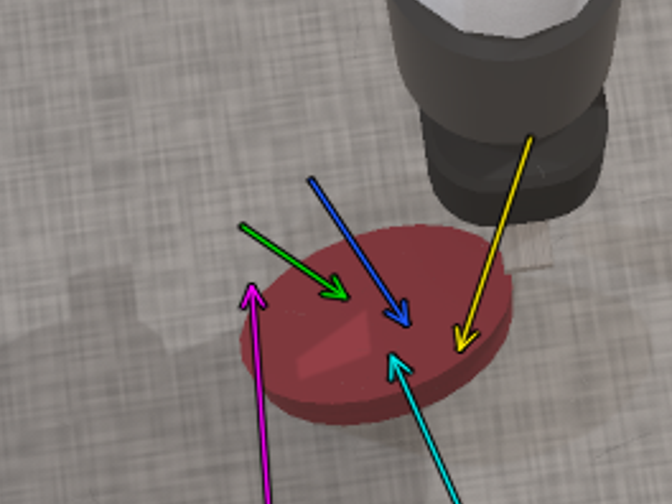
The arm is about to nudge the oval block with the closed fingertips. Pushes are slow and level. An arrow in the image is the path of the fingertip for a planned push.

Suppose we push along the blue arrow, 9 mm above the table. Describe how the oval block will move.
It slides, and turns clockwise by about 25° (seen from above).
